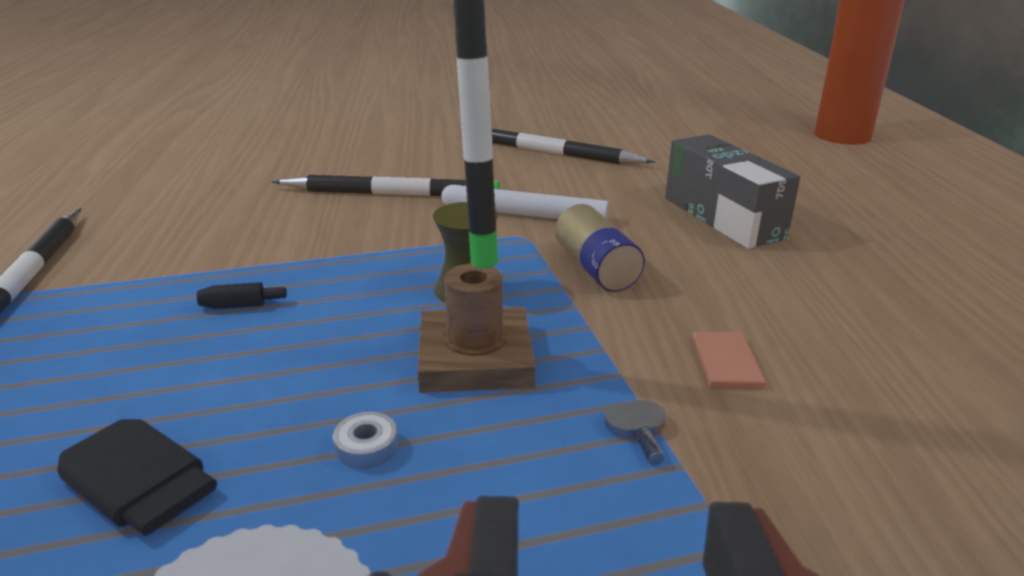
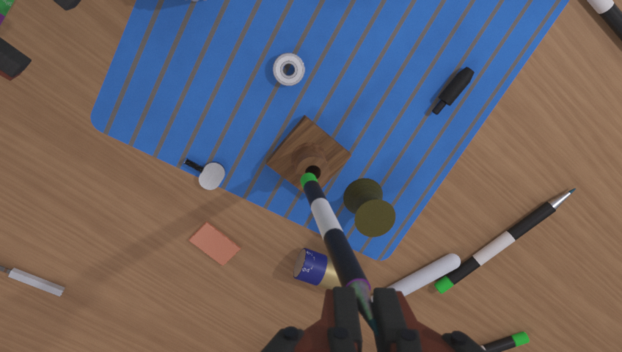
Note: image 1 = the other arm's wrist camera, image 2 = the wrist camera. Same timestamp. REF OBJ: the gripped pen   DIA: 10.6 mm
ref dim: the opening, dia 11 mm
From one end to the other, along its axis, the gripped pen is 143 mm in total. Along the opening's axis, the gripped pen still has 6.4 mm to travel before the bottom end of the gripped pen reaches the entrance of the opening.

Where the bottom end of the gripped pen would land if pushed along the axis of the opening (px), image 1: x=485, y=278
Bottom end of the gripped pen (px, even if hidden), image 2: x=308, y=179
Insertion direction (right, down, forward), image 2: [-0.09, -0.34, 0.93]
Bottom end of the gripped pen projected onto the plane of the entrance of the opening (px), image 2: x=307, y=176
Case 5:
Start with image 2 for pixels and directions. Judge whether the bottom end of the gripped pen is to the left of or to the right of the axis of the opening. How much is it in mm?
Left, 4 mm
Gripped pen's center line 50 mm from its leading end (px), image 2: x=322, y=212
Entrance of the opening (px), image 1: x=473, y=277
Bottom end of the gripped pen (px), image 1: x=484, y=264
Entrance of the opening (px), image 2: x=313, y=172
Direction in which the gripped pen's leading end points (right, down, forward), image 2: [-0.17, -0.35, 0.92]
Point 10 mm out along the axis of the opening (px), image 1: x=473, y=254
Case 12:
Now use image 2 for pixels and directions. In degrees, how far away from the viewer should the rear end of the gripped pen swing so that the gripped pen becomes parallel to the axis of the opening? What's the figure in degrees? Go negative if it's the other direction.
-1
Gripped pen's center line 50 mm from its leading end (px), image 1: x=477, y=138
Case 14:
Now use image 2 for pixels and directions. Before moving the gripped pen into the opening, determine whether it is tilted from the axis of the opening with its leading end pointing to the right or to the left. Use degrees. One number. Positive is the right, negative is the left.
-4
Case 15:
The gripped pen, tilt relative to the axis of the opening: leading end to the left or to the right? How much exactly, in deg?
Left, 4°
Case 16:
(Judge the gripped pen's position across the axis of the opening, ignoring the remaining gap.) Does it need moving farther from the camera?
No.
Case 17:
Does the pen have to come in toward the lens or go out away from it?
in
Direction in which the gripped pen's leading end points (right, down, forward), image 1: [0.04, 0.90, 0.44]
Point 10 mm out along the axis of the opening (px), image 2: x=314, y=177
